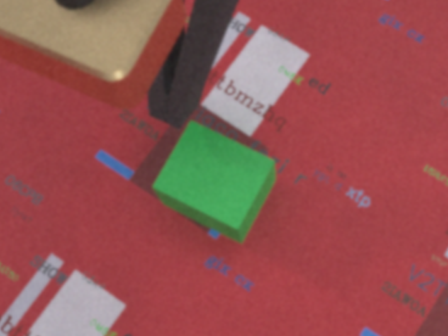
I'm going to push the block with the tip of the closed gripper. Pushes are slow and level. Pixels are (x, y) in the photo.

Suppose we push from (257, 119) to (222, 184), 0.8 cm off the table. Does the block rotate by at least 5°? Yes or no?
No
